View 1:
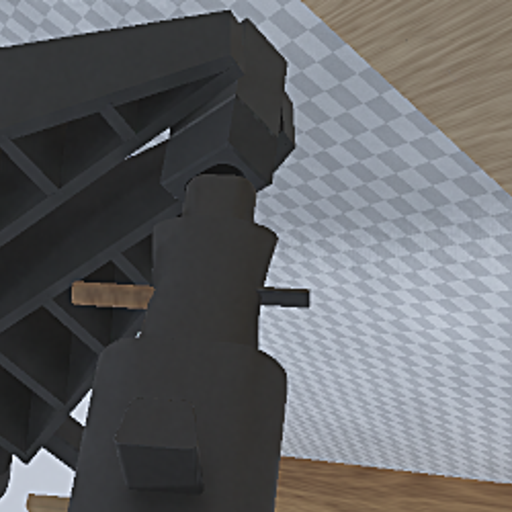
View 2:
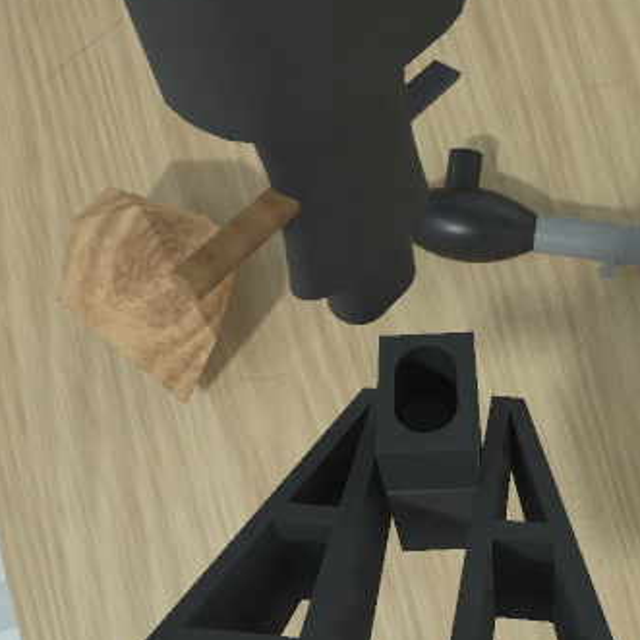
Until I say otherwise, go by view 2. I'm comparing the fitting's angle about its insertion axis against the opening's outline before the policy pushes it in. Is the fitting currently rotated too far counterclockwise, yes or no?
No.
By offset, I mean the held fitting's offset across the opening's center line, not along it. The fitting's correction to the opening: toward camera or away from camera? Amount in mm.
Toward camera, 7.0 mm.
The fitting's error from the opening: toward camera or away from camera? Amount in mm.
Away from camera, 7.0 mm.
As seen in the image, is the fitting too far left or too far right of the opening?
Too far left
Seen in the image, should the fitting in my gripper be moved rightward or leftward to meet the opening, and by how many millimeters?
Rightward, 3.1 mm
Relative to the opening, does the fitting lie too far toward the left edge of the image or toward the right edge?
It lies too far toward the left edge.
